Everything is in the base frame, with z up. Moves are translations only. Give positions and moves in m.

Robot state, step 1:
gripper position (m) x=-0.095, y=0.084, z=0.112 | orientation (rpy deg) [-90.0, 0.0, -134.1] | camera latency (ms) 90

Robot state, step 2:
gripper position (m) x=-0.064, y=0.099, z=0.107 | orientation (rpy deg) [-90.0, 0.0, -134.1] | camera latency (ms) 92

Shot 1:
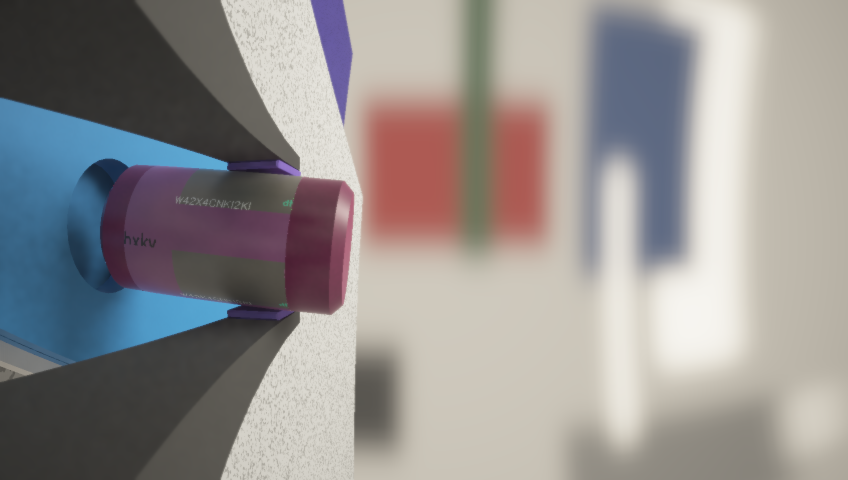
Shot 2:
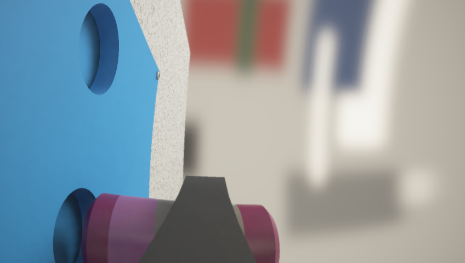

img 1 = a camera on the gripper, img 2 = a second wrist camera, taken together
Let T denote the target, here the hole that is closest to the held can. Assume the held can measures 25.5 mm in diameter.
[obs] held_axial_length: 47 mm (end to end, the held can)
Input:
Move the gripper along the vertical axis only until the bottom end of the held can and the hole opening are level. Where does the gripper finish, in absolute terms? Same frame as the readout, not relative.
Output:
x=-0.064, y=0.099, z=0.103

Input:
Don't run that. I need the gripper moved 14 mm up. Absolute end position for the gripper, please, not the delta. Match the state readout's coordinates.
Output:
x=-0.064, y=0.099, z=0.121
